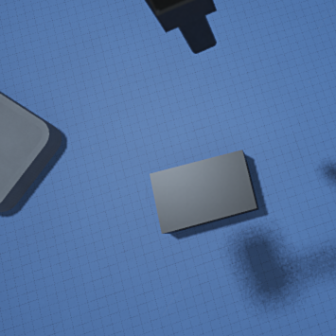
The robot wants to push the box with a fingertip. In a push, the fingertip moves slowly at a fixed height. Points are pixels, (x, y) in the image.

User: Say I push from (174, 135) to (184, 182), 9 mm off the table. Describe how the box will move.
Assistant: It slides, and turns counterclockwise by about 15° (seen from above).
